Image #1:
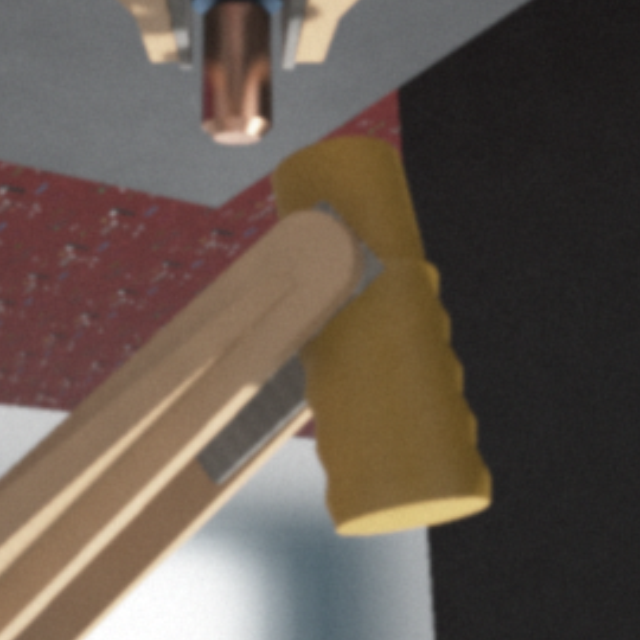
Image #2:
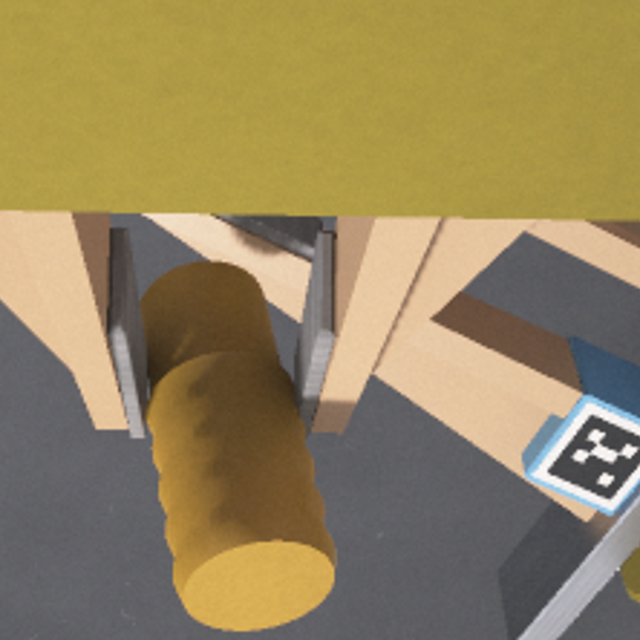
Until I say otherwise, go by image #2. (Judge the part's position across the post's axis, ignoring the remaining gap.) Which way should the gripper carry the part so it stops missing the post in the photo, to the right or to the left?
It should carry it to the left.
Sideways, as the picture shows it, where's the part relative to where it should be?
Too far right
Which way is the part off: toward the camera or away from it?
Away from the camera, 18.0 mm.
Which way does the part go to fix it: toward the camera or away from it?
Toward the camera, 18.0 mm.
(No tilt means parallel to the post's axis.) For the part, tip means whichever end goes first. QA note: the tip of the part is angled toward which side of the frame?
Left
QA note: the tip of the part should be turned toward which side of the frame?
Right
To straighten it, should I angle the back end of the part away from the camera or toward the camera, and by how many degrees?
Toward the camera, 13 degrees
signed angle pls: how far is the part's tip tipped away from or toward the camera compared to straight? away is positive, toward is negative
-13°
